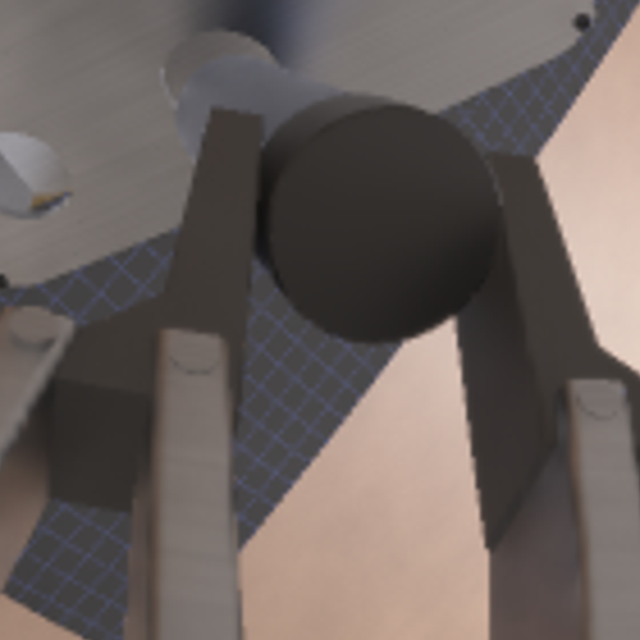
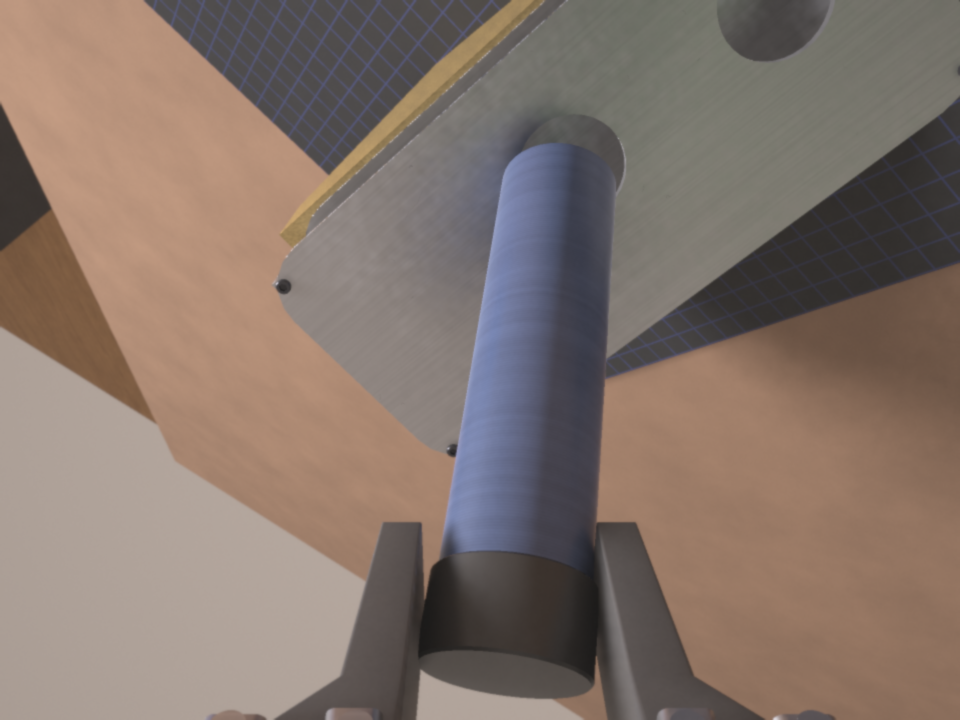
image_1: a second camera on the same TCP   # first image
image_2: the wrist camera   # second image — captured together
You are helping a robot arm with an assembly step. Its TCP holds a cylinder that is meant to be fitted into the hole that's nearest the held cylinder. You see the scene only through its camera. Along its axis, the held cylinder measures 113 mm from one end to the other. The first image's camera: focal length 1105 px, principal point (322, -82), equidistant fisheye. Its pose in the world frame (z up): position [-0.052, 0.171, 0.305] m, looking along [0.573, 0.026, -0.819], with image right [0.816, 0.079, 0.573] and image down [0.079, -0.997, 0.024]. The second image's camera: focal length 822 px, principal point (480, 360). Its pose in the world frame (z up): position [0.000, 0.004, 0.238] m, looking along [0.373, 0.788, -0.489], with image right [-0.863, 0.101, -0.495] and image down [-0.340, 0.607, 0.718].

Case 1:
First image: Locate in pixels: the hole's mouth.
(221, 82)

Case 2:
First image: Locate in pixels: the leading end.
(236, 115)

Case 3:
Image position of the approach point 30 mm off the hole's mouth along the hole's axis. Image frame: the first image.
(210, 163)

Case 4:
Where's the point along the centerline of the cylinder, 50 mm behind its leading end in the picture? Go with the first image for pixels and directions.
(282, 150)

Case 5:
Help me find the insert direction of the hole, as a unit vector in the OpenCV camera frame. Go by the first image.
[0.00, -0.42, 0.91]

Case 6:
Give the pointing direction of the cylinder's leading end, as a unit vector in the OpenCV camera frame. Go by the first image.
[-0.23, 0.06, 0.97]

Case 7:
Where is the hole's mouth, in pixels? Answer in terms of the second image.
(572, 169)

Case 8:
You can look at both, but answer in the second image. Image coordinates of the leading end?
(559, 181)

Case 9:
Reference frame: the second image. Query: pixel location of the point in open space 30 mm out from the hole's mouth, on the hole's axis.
(586, 202)

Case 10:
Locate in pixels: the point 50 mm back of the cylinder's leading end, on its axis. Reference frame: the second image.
(539, 354)

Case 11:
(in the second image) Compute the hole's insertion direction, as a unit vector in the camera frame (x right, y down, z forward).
[0.00, -0.44, 0.90]

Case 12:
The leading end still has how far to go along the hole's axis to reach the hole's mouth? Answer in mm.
11.9 mm

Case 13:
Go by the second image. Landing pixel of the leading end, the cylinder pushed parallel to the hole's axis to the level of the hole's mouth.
(555, 169)

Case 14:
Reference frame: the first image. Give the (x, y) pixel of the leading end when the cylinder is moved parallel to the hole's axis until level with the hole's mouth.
(240, 85)

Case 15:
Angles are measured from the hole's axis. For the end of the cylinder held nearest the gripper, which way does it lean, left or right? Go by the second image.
left

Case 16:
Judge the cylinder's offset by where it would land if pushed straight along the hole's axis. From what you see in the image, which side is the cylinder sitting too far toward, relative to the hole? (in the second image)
The left

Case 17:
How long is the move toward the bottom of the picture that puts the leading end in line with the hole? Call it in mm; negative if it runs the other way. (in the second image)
0.1

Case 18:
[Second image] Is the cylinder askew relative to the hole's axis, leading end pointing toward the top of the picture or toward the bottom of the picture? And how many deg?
Up, 30°

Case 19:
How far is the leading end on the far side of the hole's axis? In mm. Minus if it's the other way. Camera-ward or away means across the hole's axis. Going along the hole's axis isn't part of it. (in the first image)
0.3
